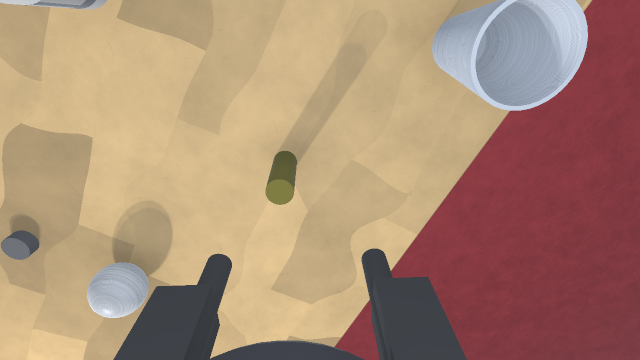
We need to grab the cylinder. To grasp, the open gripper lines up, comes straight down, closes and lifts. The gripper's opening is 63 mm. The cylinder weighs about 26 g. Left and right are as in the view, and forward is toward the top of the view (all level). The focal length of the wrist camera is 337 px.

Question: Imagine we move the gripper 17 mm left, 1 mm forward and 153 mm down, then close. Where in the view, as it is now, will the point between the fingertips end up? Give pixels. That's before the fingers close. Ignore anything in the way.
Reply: (284, 152)

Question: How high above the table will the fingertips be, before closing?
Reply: 27 mm

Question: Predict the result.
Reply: A finger catches its edge, and pushes it aside.

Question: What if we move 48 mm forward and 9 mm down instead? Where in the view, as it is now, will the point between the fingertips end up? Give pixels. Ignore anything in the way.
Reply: (294, 162)

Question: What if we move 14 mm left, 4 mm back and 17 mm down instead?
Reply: (272, 246)

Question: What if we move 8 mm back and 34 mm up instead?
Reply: (294, 330)

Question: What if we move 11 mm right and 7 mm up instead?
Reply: (319, 269)
